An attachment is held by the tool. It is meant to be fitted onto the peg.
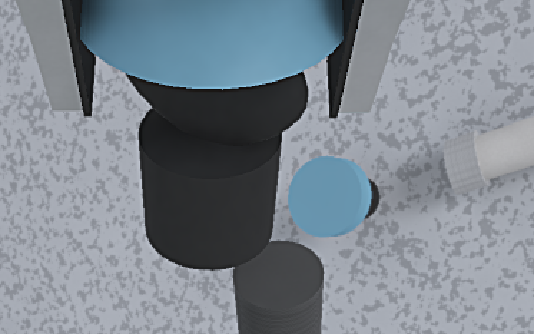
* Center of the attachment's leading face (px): (208, 226)
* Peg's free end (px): (278, 273)
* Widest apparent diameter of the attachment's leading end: 127 px
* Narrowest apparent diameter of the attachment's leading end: 87 px
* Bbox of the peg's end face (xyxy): [233, 240, 323, 309]
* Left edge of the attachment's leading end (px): (145, 227)
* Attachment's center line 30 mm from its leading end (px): (211, 47)
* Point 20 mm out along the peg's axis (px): (275, 181)
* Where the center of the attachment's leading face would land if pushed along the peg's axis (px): (213, 264)
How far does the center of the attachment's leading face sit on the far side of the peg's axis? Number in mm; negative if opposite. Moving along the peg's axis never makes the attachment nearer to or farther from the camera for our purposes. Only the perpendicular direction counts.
+4
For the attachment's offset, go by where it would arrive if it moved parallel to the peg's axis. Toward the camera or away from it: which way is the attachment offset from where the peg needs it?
Away
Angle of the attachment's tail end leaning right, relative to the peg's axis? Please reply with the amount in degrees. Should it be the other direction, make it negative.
+6
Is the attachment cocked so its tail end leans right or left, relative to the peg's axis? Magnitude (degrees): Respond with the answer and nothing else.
Right, 6°
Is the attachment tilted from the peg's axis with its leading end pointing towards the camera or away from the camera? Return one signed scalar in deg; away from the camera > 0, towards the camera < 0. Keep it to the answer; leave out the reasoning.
-3
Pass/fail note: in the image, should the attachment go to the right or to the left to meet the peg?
To the right
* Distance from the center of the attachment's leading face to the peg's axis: 11 mm
